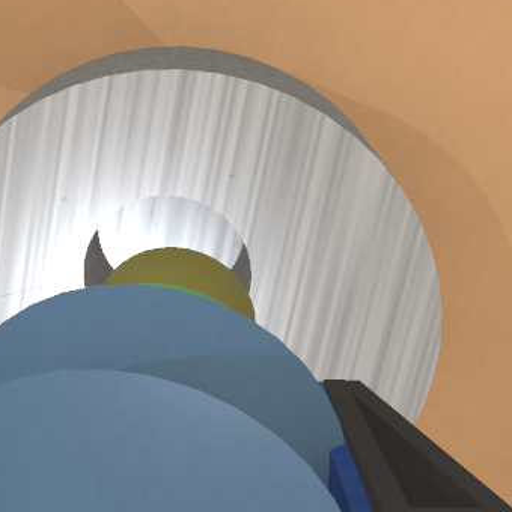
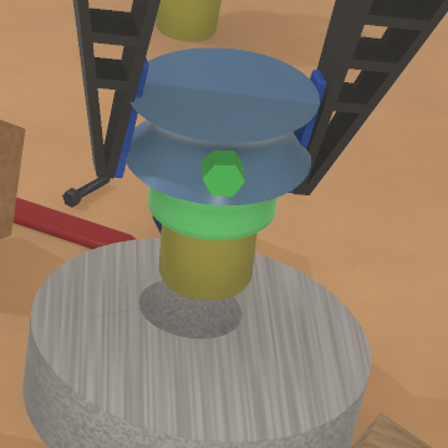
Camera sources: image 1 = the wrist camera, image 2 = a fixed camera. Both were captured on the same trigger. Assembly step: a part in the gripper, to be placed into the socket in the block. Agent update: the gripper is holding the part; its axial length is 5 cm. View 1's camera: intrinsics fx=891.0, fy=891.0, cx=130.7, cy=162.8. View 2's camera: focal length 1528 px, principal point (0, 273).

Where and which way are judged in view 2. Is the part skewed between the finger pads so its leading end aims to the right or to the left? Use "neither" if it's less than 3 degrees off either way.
right

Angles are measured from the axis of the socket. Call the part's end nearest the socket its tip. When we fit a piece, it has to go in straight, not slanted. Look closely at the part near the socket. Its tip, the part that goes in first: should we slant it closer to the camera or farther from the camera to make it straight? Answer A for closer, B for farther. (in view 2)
A

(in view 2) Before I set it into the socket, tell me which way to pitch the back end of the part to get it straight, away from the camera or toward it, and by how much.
Away from the camera by 3°

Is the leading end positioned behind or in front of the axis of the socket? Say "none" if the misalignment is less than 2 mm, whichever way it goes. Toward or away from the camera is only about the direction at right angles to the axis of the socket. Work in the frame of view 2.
none

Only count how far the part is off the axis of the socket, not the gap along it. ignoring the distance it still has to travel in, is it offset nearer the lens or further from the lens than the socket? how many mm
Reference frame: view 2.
nearer the lens, 1.0 mm

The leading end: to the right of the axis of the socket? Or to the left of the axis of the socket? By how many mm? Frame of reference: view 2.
2.0 mm right

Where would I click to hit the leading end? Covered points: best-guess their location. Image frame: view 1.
(175, 317)

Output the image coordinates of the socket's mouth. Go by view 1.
(166, 275)

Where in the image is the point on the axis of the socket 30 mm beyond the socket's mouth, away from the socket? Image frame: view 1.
(157, 375)

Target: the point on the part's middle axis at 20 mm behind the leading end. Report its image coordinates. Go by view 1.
(157, 396)

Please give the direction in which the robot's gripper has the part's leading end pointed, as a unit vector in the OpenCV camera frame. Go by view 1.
[0.16, -0.31, 0.94]

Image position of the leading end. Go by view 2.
(204, 273)

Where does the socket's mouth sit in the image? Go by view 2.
(190, 307)

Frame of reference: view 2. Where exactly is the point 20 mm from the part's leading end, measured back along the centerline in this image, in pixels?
(211, 204)

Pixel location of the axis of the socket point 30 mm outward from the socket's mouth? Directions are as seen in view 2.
(208, 204)

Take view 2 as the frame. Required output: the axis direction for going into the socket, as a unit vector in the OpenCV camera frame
[-0.08, 0.83, 0.56]

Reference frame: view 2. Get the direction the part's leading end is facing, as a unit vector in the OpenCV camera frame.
[0.00, 0.81, 0.59]

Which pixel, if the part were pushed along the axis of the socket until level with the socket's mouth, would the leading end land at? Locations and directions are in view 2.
(198, 311)

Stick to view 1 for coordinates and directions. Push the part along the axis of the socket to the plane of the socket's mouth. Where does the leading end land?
(177, 285)

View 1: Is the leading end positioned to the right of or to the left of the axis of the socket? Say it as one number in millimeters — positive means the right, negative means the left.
+1.7

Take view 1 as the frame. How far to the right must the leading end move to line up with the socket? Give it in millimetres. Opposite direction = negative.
-1.7

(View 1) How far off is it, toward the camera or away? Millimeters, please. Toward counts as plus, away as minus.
-1.4 mm

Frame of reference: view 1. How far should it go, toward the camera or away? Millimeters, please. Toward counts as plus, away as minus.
+1.4 mm
